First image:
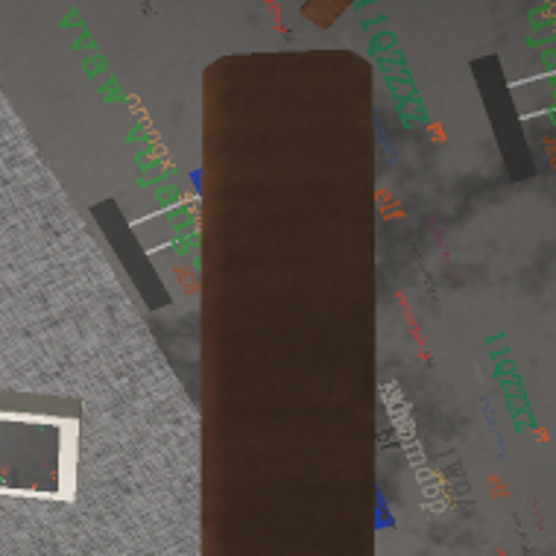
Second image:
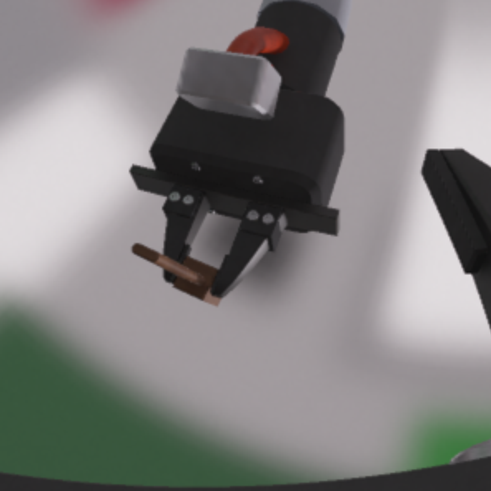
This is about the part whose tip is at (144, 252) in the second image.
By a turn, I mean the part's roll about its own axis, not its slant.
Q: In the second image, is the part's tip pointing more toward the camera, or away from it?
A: toward
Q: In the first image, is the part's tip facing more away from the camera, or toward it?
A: away
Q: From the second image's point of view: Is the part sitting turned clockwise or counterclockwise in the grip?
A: clockwise
